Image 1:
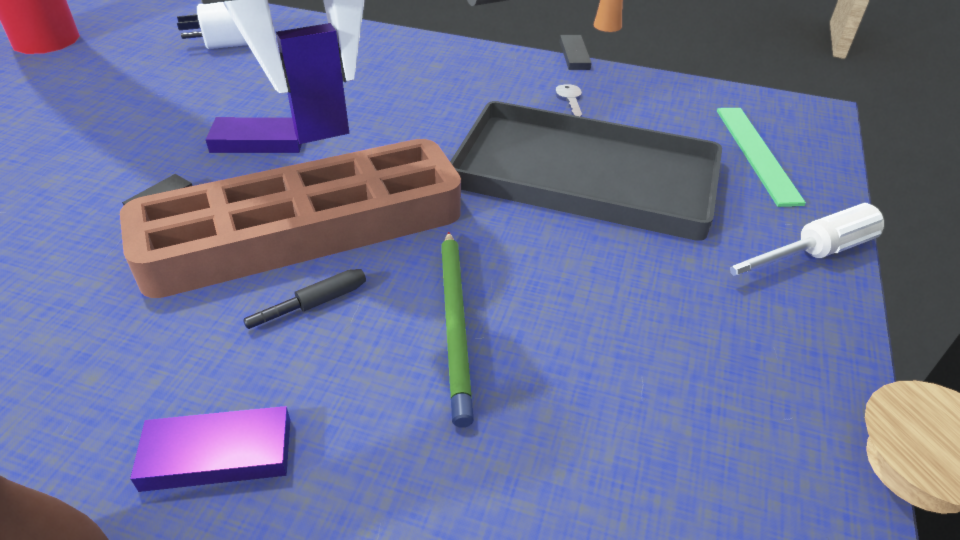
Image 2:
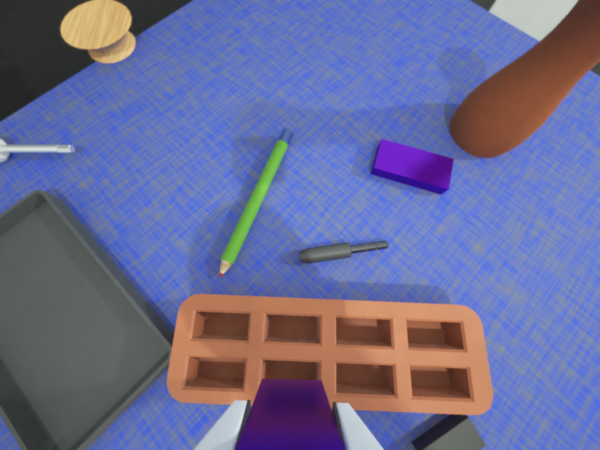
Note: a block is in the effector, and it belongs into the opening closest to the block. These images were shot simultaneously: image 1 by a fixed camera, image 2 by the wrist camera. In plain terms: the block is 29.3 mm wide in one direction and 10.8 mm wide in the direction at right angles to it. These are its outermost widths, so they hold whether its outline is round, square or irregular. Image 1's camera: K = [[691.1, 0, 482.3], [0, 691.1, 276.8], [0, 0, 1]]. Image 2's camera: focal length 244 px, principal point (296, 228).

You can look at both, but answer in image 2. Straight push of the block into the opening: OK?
Yes. It's lined up and straight, so push it straight in.
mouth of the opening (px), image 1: (329, 171)
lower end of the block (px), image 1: (322, 134)
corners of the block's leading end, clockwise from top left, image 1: (295, 135), (344, 125), (349, 133), (299, 144)
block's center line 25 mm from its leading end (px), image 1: (316, 95)
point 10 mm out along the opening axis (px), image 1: (327, 158)
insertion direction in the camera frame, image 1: [-0.03, 0.72, 0.69]
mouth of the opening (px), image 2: (290, 376)
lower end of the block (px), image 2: (291, 391)
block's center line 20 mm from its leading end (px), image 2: (291, 410)
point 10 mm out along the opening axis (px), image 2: (290, 381)
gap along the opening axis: 27 mm
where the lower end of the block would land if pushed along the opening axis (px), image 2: (291, 375)
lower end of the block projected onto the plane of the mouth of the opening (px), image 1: (328, 172)
